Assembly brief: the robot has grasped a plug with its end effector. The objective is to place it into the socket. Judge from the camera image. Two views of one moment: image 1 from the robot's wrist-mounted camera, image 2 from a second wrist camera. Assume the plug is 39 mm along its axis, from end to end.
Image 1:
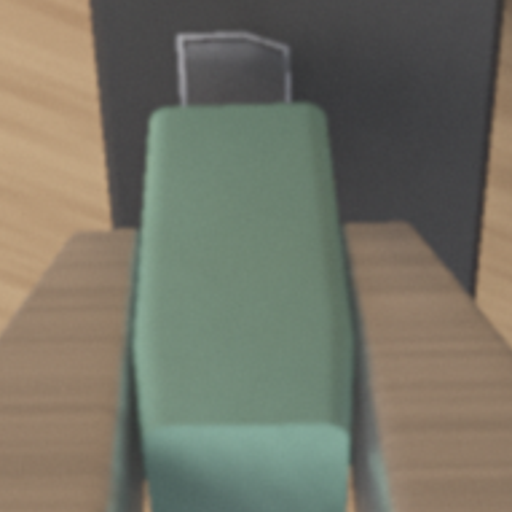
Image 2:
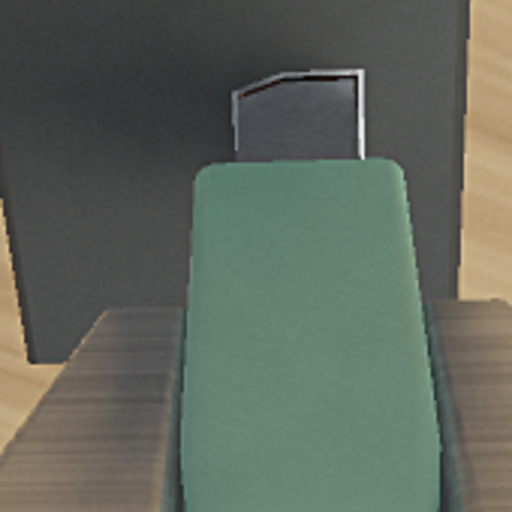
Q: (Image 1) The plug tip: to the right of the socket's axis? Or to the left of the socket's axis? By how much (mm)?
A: 0.2 mm right
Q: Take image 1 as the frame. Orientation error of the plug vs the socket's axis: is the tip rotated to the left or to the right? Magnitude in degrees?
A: 0°
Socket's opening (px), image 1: (234, 83)
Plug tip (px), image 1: (237, 84)
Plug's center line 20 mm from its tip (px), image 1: (241, 261)
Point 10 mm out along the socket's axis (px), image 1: (237, 163)
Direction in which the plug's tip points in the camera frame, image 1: [0.04, -0.53, 0.84]
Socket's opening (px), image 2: (299, 130)
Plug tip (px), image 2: (296, 132)
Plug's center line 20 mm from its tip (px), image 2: (304, 346)
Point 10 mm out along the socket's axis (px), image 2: (302, 227)
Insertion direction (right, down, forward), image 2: [0.03, -0.55, 0.84]
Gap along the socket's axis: 0.2 mm
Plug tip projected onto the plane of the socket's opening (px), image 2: (296, 130)
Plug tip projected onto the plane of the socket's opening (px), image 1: (236, 83)
